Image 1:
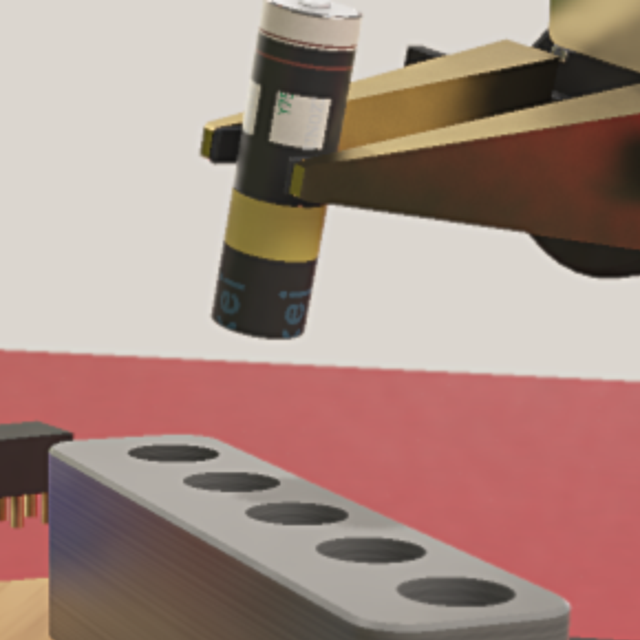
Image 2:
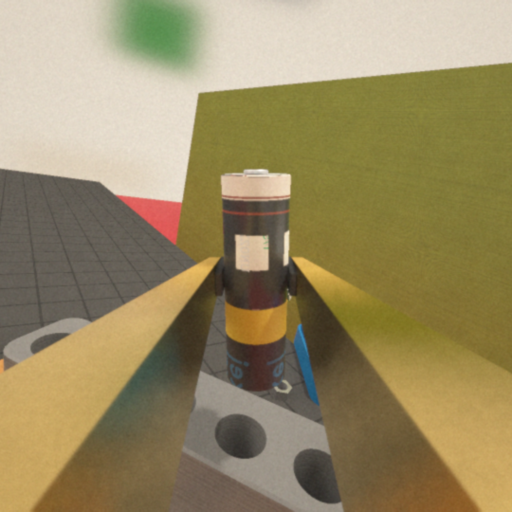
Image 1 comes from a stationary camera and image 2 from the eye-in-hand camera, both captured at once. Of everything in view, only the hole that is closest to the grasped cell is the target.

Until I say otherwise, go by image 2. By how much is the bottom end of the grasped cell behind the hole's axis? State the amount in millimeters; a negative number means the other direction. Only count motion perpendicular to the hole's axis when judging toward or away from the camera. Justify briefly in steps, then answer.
Image 2: tip at (256, 372), hole at (240, 434)
Image 1: tip at (257, 325), hole at (231, 481)
Let g be the gap along the axis, d the offset away from image 2's camera, and s the offset to the right in image 2
s ≈ -0.3 mm
In image 2 it looks 20.2 mm out along the axis: 0.7 g + 0.71 d = 20.2
In image 1 it looks 34.6 mm out along the axis: 0.98 g - 0.12 d + 0.17 s = 34.6
Solving: g = 34.7 mm, d = -5.7 mm
Final answer: -5.7

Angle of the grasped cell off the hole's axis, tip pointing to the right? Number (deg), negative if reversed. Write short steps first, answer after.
Tip at (256, 372)
50 mm back along its center line: (256, 238)
If it were straight, that would be at (289, 242)
The difference has a component of 33.0 px to the left
At about 3.11 px/mm, that's 33.0 / 3.11 = 10.6 mm
Its top leans asin(10.6 / 50) = 12° that way, so its tip points to the right
Final answer: 12
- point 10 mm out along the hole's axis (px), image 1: (232, 437)
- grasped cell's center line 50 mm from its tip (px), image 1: (296, 100)
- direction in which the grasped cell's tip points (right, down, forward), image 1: [-0.17, 0.90, 0.40]
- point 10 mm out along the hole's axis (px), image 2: (245, 415)
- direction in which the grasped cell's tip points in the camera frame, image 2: [0.00, 0.96, 0.27]
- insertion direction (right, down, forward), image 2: [-0.21, 0.94, 0.27]
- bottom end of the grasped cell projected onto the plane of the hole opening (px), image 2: (237, 446)
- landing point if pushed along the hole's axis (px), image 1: (254, 479)
